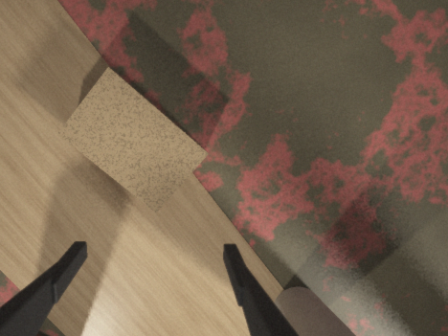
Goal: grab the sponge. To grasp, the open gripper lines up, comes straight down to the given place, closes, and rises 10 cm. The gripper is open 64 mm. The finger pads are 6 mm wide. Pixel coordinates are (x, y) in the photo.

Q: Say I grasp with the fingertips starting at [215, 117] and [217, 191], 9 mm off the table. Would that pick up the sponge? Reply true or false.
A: false
